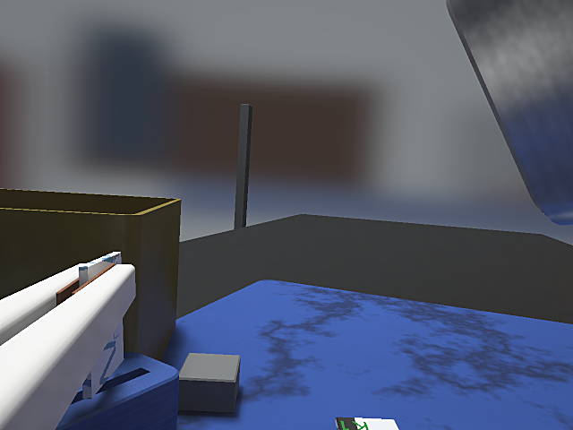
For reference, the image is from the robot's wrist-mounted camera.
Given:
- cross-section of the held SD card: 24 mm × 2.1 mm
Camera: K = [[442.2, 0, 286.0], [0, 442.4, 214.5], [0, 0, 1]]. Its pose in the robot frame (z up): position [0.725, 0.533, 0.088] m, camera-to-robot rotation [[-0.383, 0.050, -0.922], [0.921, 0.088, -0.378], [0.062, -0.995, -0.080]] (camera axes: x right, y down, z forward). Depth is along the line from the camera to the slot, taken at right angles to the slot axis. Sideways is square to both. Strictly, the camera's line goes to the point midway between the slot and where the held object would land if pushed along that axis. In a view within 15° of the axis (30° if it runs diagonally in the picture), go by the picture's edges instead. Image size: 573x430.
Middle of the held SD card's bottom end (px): (105, 377)
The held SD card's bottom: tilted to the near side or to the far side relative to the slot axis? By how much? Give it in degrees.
Near side, 2°
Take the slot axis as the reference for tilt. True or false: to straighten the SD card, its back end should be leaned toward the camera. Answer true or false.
true
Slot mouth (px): (106, 385)
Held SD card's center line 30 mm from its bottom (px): (102, 265)
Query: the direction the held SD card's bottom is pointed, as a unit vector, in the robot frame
[-0.01, 0.07, -1.00]
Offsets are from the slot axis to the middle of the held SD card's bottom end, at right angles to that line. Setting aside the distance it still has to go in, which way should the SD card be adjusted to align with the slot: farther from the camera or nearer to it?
Farther
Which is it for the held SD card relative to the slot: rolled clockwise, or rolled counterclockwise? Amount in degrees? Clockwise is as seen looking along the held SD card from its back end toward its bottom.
Counterclockwise, 36°
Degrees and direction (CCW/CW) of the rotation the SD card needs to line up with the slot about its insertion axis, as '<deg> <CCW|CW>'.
36 CW
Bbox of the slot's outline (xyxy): [55, 367, 150, 406]
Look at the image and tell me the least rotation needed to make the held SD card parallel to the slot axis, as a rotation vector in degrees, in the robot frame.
[-4, 0, 0]
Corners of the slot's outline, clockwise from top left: (55, 401), (140, 367), (150, 371), (64, 406)
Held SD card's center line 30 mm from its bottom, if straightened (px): (108, 266)
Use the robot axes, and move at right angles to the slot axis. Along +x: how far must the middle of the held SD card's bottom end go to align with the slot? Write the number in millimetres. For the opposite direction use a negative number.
-3.0
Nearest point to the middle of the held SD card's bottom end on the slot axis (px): (107, 371)
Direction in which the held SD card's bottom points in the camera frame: [0.00, 1.00, 0.06]
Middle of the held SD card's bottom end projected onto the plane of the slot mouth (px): (105, 392)
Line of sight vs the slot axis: 65°
